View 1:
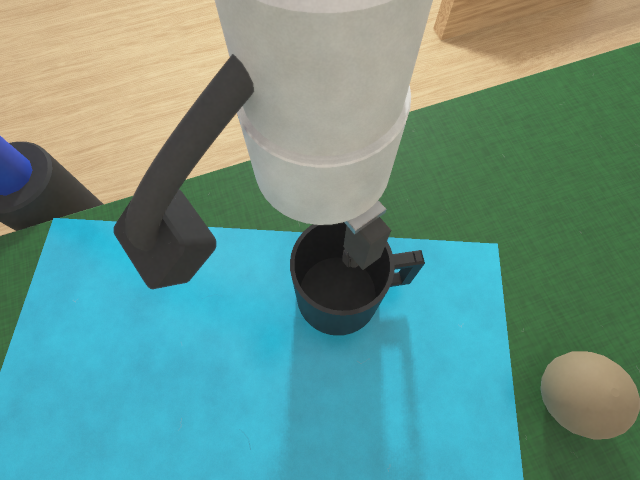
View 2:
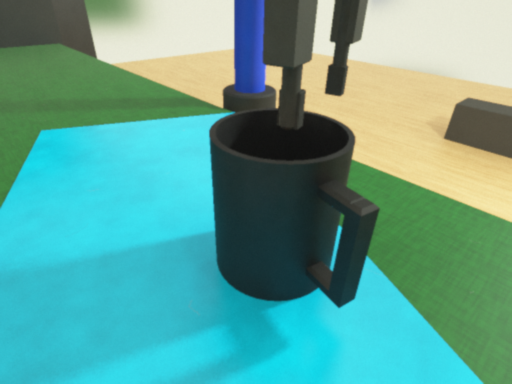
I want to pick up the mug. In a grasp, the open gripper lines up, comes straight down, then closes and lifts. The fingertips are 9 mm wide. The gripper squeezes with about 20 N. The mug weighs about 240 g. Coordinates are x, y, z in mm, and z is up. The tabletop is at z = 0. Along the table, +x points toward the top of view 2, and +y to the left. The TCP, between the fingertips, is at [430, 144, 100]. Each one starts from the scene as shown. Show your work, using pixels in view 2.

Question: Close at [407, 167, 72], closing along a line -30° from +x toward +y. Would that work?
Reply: Open fingertips: [249, 189] and [299, 146]
Their height above the table: 72 mm
Way in: a finger hits the mug at [250, 158].
Answer: No.

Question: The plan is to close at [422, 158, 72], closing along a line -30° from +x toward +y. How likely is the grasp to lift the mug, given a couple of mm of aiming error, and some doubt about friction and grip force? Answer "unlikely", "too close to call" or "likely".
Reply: Open fingertips: [266, 175] and [309, 137]
Their height above the table: 72 mm
Way in: clear.
The fingers overlap it by 23 mm from their tips.
Width at the pads: 4 mm
Once gripped, the pads press on it head-on.
Weight: about 240 g
Center of mass: [281, 214], 43 mm horizontally from the middle of where it's gripped
The pads can hold that.
Answer: likely

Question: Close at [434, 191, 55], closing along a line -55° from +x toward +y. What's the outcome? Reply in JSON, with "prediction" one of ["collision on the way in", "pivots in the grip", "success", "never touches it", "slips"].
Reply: Open fingertips: [198, 180] and [277, 156]
Their height above the table: 55 mm
Way in: clear.
The fingers overlap it by 40 mm from their tips.
They meet a corner or a slope.
That's too steep for friction to hold.
Answer: {"prediction": "slips"}

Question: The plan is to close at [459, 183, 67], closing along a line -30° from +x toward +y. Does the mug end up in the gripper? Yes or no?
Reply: Open fingertips: [228, 153] and [273, 124]
Their height above the table: 67 mm
Way in: a finger hits the mug at [233, 116].
Answer: No

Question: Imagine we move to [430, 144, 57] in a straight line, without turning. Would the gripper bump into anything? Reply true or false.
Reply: Path of the gripper's tip: [314, 107] to [307, 168]
Height above the table: 100 mm to 57 mm
Nothing is in the way.
Answer: false
